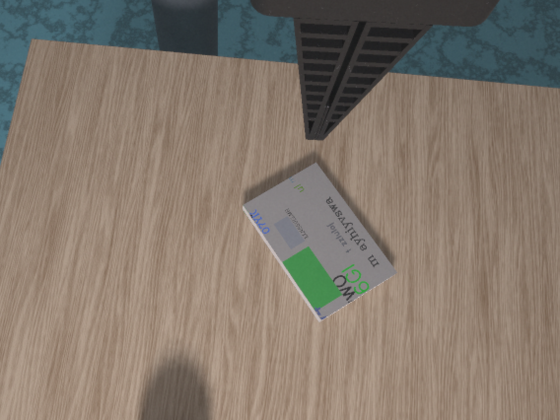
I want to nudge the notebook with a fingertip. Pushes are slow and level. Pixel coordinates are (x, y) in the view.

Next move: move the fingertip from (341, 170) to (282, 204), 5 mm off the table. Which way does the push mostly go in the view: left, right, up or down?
left

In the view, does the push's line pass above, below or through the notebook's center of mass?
Above it

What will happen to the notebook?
It slides, and turns counterclockwise by about 35° (seen from above).
